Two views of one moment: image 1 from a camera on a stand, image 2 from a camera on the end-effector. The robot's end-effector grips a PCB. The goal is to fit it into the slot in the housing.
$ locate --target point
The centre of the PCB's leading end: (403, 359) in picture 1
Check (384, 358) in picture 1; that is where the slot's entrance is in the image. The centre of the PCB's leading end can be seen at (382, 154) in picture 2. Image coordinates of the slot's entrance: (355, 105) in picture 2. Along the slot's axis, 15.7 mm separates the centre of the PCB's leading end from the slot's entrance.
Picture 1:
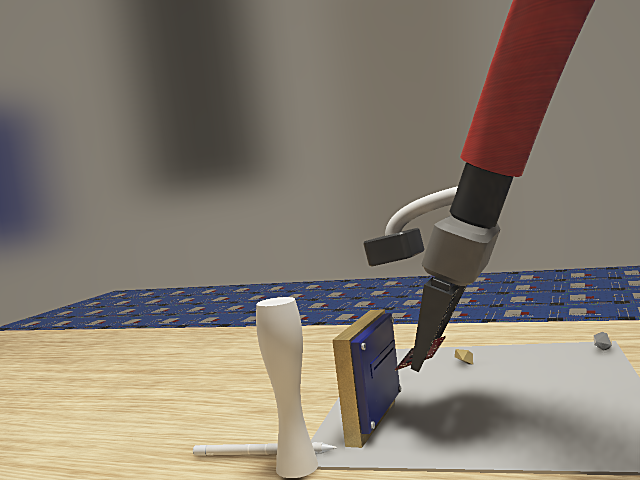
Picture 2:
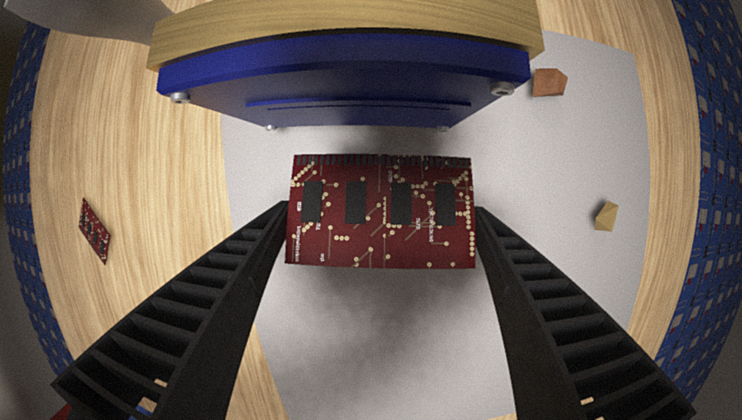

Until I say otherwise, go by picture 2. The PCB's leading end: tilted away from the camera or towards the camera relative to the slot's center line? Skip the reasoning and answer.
Away
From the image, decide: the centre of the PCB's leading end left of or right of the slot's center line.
Right
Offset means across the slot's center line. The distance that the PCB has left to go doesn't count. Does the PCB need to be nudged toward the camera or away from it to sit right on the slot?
Toward it
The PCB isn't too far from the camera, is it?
Yes, it is.
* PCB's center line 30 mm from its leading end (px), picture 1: (432, 348)
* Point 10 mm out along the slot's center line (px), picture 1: (394, 358)
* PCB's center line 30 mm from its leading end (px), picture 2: (380, 246)
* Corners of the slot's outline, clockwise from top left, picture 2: (267, 108), (449, 108), (447, 110), (269, 110)
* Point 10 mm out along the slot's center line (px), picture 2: (354, 135)
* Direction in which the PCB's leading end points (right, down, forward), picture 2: [0.03, -0.98, 0.19]
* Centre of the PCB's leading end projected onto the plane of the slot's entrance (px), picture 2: (383, 108)
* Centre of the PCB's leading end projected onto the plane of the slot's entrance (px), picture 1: (387, 359)
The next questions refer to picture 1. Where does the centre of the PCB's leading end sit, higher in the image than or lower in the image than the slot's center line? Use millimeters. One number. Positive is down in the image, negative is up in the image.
1
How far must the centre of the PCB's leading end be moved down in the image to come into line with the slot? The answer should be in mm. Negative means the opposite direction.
-1
